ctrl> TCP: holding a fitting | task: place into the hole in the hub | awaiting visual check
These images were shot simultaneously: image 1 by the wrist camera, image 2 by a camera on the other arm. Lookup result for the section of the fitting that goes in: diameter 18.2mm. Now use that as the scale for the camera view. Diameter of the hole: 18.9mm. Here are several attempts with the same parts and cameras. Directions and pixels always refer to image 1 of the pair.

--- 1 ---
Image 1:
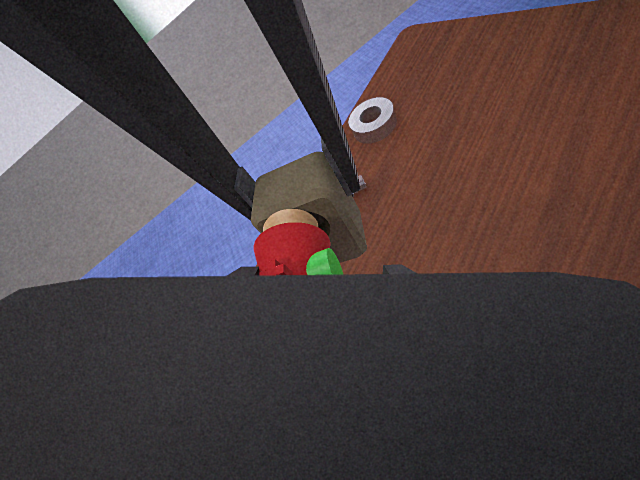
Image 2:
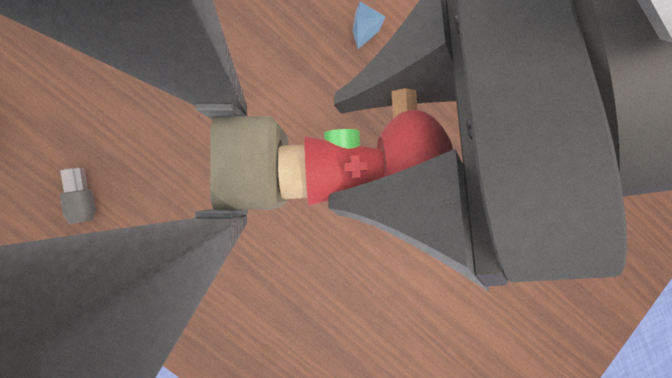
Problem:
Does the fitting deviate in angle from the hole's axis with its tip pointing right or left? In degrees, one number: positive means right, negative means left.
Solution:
-4

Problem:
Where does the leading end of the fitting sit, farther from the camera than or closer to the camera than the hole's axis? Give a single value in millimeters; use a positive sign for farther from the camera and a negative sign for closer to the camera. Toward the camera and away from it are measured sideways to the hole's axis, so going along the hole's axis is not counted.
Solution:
-2.6

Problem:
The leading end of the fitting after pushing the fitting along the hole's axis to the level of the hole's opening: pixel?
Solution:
(291, 225)

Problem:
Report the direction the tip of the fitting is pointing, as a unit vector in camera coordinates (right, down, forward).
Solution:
[-0.12, -0.77, 0.62]

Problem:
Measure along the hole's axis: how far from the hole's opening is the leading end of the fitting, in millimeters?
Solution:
0.7 mm

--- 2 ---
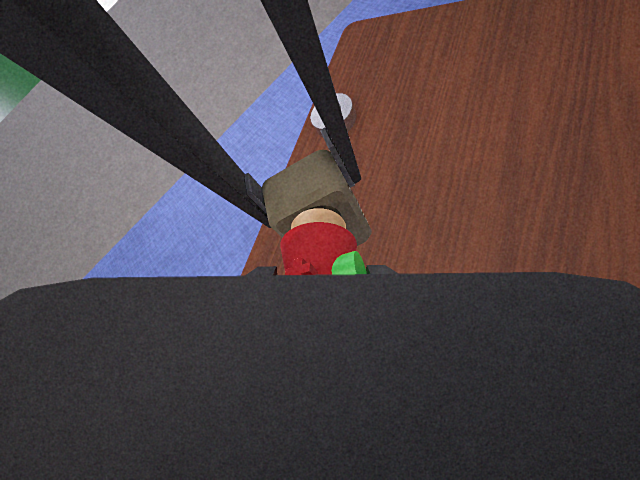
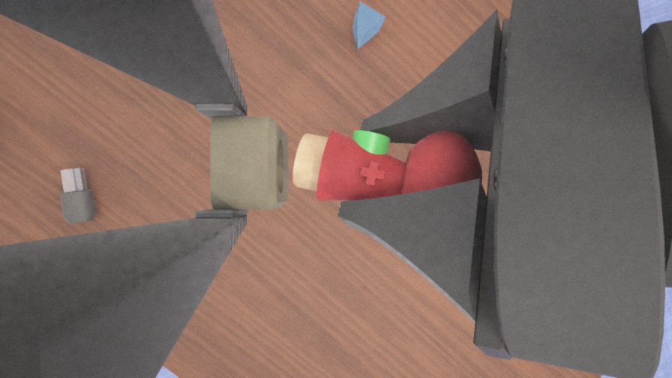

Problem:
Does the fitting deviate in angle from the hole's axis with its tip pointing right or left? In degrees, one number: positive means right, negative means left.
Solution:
14

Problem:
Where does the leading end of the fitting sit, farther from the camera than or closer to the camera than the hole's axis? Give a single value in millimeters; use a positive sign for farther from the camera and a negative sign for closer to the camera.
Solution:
-7.6

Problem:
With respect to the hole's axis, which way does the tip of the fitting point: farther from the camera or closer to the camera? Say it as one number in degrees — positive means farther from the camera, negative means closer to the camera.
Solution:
3

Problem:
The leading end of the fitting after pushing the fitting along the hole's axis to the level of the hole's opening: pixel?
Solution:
(313, 211)

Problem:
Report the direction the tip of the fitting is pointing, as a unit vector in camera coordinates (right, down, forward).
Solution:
[-0.01, -0.78, 0.63]

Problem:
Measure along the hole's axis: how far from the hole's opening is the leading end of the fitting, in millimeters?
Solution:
7.6 mm

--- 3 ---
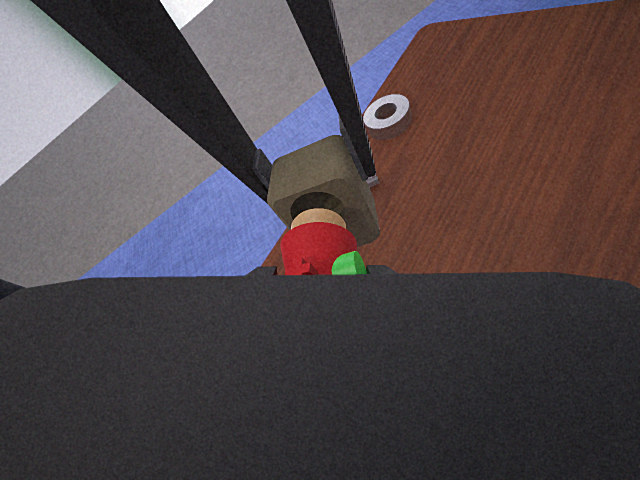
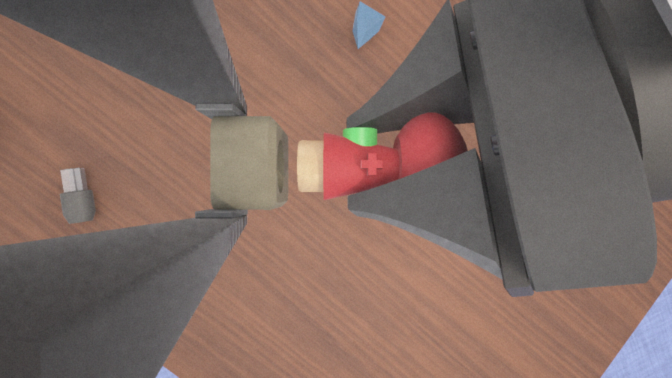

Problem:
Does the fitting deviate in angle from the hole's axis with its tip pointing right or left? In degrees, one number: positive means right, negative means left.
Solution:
0

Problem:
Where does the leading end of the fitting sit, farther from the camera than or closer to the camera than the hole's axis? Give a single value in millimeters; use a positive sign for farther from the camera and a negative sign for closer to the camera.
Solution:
0.2

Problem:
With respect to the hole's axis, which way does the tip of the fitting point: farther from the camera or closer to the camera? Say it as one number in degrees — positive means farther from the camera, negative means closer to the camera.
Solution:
0

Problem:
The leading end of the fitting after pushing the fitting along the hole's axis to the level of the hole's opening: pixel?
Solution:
(318, 212)

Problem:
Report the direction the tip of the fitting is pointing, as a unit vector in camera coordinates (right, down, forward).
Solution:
[-0.01, -0.78, 0.63]

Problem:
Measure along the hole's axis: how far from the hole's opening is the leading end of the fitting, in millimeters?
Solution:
6.5 mm

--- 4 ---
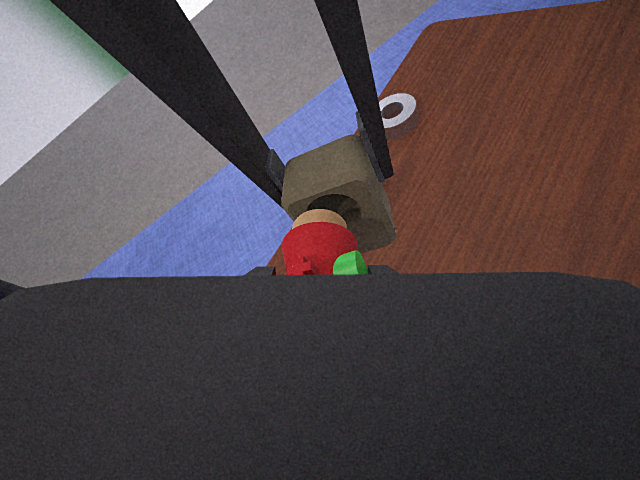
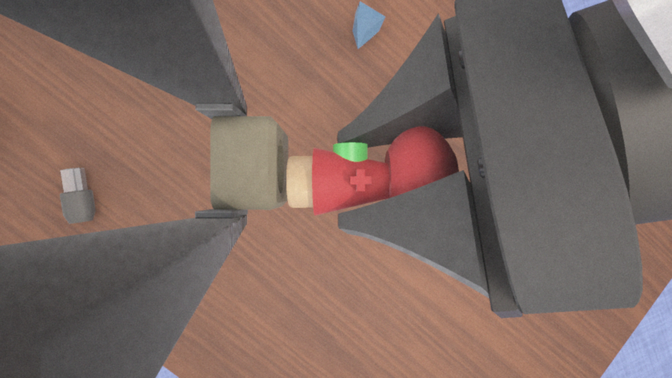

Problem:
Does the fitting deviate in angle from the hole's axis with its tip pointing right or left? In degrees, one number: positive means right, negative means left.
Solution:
0

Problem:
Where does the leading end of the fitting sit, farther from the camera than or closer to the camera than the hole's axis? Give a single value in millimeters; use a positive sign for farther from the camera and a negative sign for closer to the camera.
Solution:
2.5

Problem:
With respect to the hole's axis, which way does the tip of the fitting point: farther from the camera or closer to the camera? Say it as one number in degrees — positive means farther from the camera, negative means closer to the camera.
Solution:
2

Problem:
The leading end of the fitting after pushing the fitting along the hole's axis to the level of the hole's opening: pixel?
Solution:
(319, 220)

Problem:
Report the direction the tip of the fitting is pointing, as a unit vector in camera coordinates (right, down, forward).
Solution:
[-0.01, -0.76, 0.65]

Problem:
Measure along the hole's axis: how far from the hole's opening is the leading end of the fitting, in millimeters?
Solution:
3.2 mm

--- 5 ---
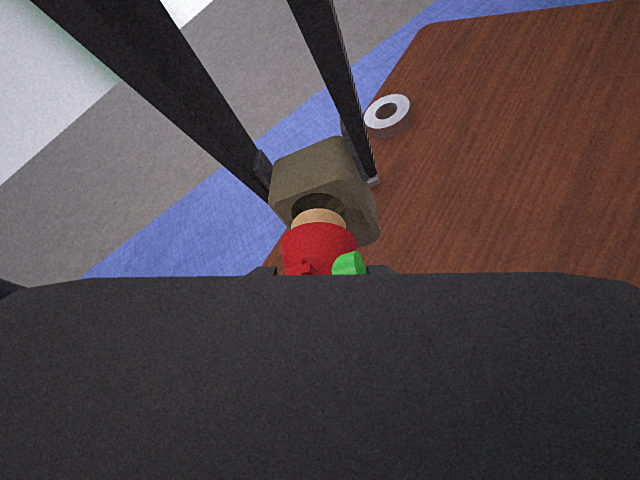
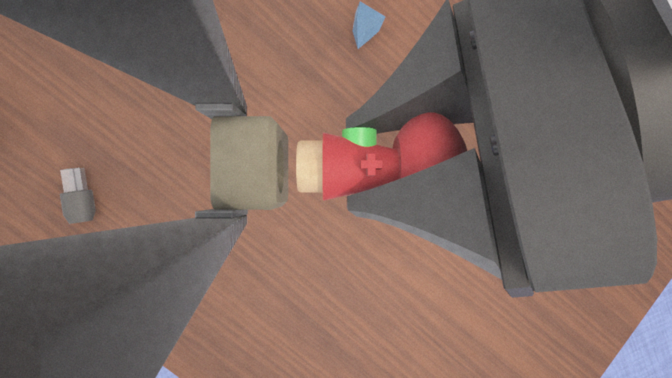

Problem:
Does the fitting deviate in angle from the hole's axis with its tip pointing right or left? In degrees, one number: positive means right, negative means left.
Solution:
0

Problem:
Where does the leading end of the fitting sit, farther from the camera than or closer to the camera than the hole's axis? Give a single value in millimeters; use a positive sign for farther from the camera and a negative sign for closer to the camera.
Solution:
0.0

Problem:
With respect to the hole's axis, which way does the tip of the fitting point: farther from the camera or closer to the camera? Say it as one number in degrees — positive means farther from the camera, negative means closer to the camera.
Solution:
0

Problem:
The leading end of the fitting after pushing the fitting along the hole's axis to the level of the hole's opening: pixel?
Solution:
(318, 213)

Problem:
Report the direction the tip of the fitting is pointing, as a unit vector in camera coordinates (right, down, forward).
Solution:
[-0.01, -0.78, 0.63]

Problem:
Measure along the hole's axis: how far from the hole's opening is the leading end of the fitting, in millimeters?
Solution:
6.2 mm

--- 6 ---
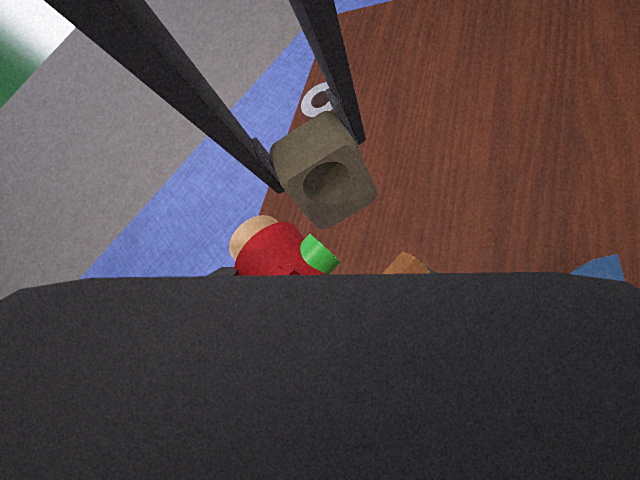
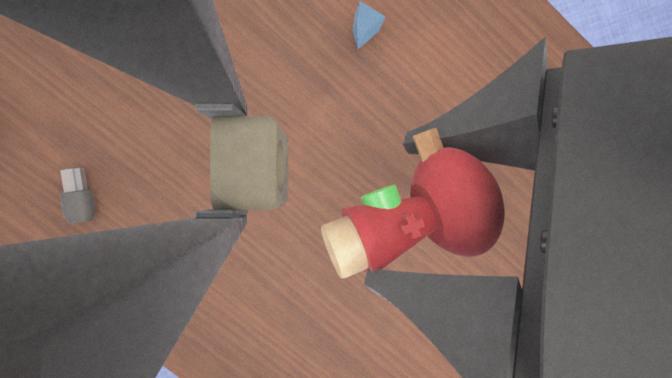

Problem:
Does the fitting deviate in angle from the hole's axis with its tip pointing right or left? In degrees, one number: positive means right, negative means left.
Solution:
-22

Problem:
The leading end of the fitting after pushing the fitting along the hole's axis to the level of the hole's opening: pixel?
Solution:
(245, 201)

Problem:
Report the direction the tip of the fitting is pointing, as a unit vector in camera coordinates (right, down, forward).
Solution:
[-0.65, -0.58, 0.48]

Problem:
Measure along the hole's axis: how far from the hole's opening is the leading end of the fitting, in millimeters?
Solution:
17.8 mm
